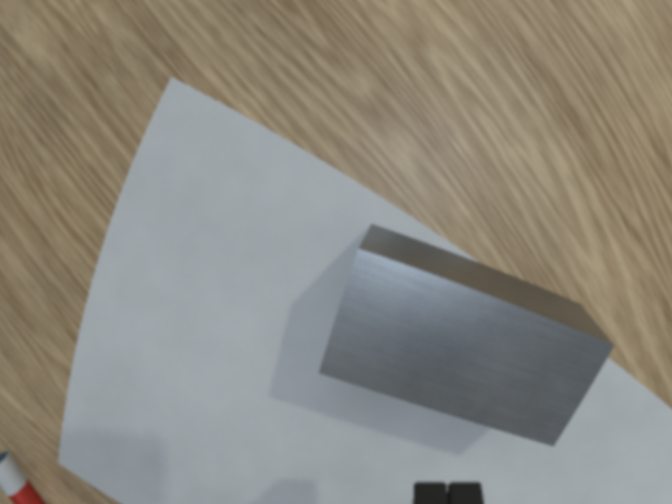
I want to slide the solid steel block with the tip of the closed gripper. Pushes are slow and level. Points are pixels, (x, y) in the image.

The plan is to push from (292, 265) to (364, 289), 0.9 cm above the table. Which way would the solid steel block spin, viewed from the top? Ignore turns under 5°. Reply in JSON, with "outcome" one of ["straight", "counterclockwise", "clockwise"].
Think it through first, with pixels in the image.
In the image, it goes mostly right.
The center of mass is at (463, 334). Projected to the push's height, it's at (461, 322).
The push's line passes through the center of mass.
Pushing right, through the center of mass, slides it with almost no turn.
Answer: {"outcome": "straight"}
